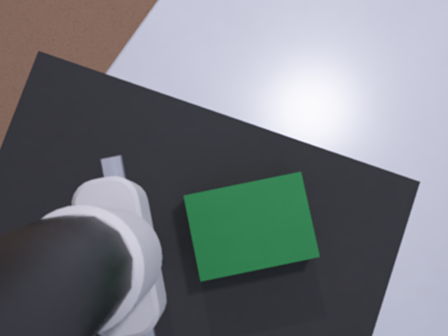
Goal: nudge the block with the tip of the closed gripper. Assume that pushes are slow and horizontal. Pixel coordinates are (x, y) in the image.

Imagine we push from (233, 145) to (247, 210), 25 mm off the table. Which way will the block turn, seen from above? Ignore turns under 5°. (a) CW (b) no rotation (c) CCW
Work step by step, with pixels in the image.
In the image, it goes mostly down.
The center of mass is at (249, 225).
The push's line passes through the center of mass.
Pushing down, through the center of mass, slides it with almost no turn.
Answer: b
